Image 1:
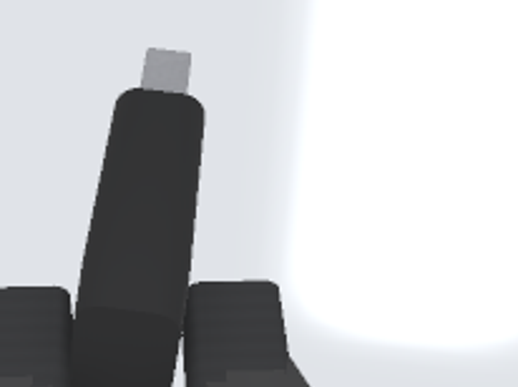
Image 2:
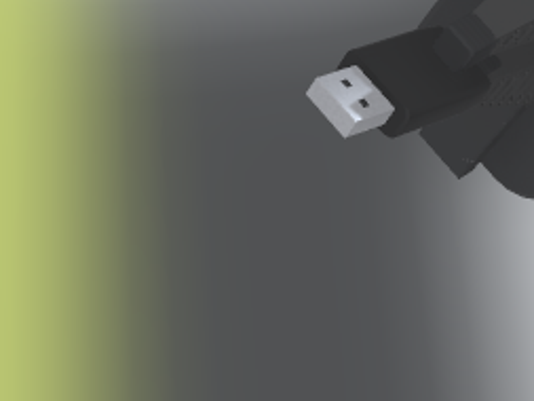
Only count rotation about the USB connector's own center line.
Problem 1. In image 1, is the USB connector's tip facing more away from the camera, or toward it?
away
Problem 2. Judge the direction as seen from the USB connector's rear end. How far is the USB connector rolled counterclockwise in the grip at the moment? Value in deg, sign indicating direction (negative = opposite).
-5
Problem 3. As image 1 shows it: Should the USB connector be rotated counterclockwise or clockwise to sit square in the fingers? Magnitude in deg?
counterclockwise, 5°
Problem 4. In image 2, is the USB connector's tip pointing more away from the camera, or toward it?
toward
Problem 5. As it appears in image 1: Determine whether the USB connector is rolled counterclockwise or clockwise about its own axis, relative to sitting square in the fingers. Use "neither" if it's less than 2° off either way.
clockwise
